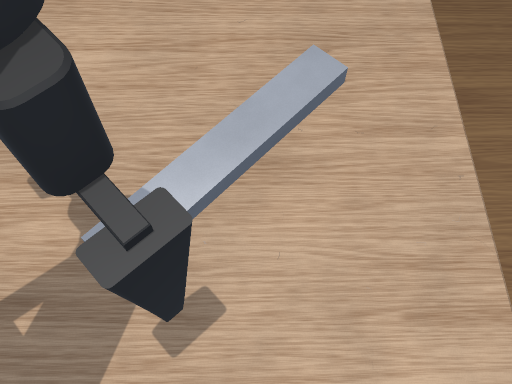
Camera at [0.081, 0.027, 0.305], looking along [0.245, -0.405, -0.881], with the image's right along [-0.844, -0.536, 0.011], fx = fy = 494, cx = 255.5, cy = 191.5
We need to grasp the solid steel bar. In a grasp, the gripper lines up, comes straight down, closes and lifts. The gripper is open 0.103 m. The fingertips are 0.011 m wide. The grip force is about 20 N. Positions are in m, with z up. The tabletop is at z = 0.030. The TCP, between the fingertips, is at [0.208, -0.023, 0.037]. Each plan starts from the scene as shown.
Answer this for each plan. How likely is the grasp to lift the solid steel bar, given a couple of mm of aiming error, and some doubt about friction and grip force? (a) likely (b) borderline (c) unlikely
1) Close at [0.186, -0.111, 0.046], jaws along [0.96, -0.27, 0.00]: b
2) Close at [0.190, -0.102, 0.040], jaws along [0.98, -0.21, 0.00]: a
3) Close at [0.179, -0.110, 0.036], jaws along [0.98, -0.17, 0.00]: a
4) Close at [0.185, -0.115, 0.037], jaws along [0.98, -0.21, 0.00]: a
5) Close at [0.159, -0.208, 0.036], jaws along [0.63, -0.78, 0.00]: c
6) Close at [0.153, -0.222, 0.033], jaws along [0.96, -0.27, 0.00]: c
